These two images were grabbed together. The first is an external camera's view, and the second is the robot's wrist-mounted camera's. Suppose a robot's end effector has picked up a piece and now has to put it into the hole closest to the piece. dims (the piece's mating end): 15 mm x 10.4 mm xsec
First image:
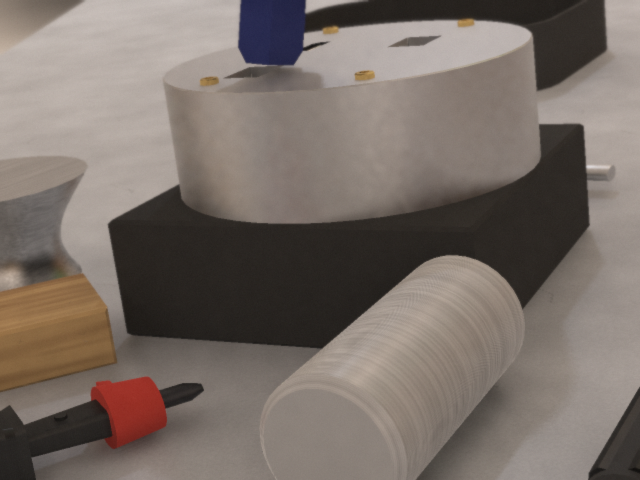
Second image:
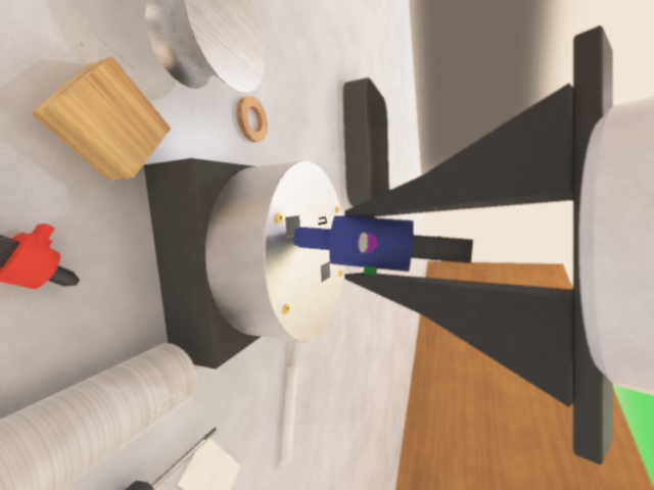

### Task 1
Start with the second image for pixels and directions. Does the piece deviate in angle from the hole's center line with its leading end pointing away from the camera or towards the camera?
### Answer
Towards
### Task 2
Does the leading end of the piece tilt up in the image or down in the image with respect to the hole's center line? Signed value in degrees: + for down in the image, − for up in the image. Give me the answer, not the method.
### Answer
-5.4
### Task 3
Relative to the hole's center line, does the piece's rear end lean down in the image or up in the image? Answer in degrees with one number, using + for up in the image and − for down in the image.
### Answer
-5.4
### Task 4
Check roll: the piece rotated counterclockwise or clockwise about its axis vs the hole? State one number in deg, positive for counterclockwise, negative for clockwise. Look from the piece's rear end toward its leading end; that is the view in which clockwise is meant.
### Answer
-8.6
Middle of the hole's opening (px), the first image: (253, 71)
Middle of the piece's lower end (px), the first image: (269, 64)
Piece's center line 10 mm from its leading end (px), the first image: (272, 25)
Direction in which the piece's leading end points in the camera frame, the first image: [-0.07, 0.98, 0.17]
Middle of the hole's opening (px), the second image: (293, 226)
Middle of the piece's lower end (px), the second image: (297, 236)
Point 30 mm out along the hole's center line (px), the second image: (349, 224)
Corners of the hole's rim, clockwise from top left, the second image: (284, 216), (299, 214), (301, 235), (286, 238)
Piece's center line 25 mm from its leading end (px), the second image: (346, 240)
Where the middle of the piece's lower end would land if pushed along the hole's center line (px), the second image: (294, 236)
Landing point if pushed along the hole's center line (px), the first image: (270, 71)
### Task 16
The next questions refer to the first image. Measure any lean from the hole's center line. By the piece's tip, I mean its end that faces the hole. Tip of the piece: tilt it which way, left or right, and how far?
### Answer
11.1° to the right
